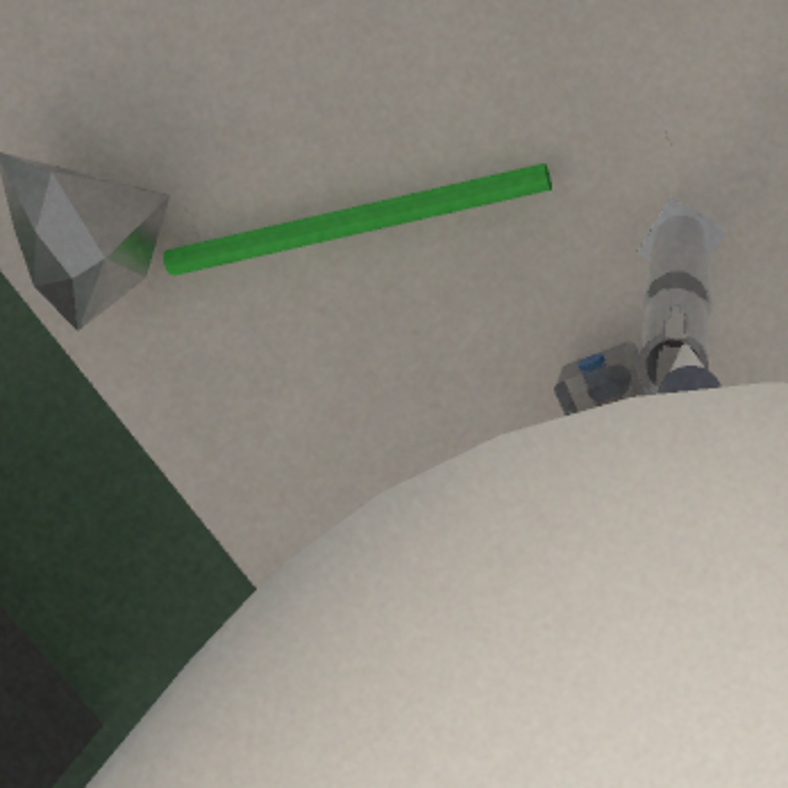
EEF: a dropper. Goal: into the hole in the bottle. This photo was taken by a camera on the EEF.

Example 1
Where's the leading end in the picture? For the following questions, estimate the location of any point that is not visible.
x=685, y=348

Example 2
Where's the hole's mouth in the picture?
x=673, y=365

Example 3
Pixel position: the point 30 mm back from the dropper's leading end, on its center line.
x=688, y=381

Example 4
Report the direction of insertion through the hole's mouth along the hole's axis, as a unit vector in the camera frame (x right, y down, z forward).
[0.04, -0.27, 0.96]

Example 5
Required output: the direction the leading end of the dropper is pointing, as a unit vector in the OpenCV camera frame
[0.01, -0.21, 0.98]

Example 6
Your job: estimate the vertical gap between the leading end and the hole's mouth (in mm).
0.2 mm

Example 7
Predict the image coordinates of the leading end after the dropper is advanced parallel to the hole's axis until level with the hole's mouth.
x=685, y=348

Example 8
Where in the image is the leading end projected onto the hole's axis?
x=673, y=366

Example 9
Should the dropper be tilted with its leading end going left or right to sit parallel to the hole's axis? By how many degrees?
right, 2°

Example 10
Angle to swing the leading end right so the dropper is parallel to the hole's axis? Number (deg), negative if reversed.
2

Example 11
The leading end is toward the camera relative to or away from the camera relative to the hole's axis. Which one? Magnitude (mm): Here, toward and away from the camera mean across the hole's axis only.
toward, 4.4 mm

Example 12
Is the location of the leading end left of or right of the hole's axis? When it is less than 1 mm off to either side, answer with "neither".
right

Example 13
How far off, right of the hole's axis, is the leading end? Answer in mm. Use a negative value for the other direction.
2.6

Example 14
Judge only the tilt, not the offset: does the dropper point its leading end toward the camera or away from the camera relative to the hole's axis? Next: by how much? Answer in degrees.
away, 4°

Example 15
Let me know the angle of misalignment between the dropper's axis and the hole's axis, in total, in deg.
4°
